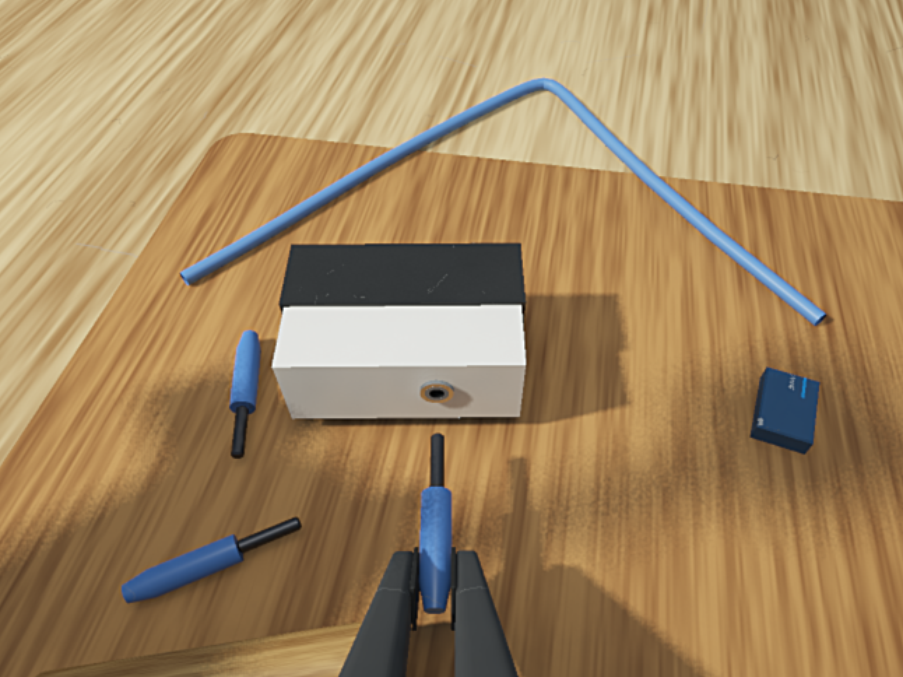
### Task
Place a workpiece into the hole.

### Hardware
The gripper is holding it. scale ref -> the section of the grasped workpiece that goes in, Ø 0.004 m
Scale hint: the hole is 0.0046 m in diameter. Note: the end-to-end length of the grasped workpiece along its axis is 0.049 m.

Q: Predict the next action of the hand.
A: Shift the workpiece 0.5 mm left. Then slide it straight in.
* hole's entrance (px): [436, 393]
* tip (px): [437, 435]
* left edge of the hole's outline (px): [428, 393]
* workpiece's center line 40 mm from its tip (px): [435, 574]
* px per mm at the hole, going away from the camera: 1.9
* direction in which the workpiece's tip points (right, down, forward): [-0.01, -0.81, 0.59]
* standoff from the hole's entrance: 14.4 mm
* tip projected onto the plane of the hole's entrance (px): [438, 393]
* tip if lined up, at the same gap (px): [435, 435]
